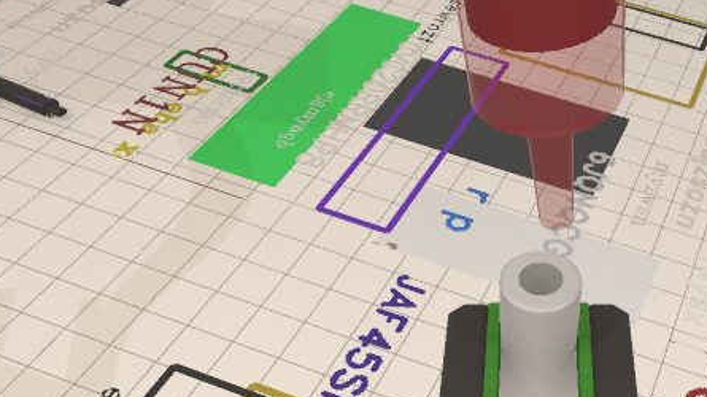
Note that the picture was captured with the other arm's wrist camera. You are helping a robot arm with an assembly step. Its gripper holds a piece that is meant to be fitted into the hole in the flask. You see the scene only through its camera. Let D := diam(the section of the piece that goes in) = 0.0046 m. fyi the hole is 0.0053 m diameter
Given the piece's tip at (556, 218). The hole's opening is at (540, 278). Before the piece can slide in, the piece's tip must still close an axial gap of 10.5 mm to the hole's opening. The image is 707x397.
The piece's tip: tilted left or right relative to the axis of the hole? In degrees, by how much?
right, 5°
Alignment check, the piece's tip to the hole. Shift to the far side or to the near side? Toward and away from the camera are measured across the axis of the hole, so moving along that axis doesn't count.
far side
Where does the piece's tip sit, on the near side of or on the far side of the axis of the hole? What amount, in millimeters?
near side, 0.7 mm
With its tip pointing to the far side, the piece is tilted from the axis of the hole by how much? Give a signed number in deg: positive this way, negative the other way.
0
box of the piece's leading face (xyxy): [539, 206, 573, 230]
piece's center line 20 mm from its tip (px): (544, 53)
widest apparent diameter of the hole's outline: 45 px
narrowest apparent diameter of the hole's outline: 33 px
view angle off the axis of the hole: 42°
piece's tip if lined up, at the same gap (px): (543, 213)
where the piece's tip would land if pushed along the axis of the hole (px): (552, 283)
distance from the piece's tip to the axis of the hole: 1.6 mm
